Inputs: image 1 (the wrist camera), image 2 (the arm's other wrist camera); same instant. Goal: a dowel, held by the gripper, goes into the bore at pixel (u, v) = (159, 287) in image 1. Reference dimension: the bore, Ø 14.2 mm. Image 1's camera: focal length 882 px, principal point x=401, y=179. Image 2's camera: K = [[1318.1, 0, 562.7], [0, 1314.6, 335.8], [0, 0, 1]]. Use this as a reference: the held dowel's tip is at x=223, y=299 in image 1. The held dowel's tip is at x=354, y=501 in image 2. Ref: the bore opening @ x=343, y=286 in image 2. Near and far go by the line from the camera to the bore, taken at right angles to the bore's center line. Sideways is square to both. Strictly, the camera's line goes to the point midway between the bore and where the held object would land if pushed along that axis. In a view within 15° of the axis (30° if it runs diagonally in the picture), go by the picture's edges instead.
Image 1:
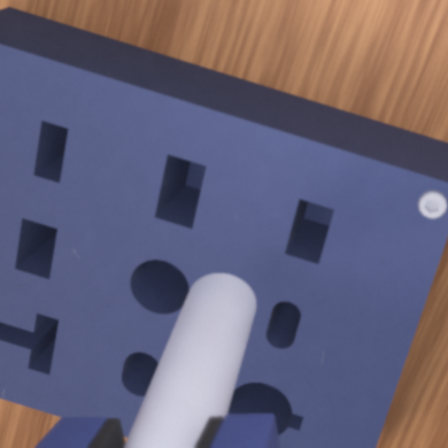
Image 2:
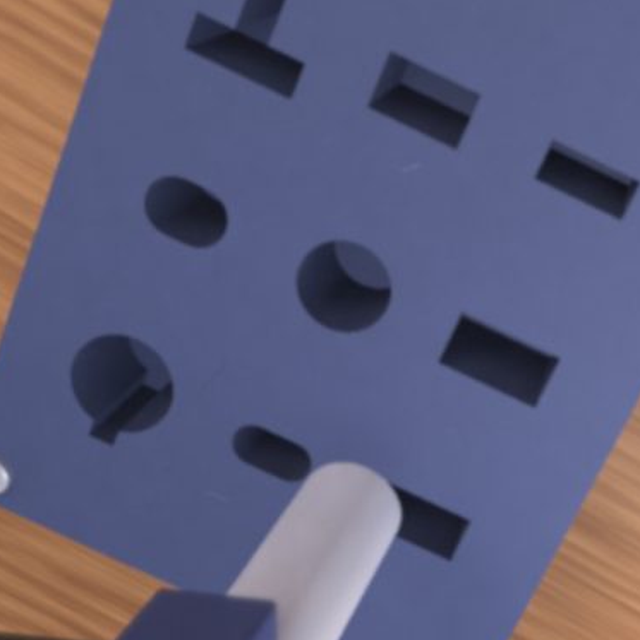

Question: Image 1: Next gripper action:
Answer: Tilt the dowel's back end 7° left, pivoting on its leading end. Shift the dowel 13 mm left and 21 mm away from the camera. Then guide it straight in.
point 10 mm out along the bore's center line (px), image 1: x=143, y=307
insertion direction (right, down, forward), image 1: [0.10, -0.34, 0.94]
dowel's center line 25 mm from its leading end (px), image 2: x=285, y=612
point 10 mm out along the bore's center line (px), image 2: x=325, y=308
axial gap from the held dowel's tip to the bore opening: 22 mm
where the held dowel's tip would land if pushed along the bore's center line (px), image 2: x=390, y=436
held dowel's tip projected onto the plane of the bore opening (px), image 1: x=251, y=254
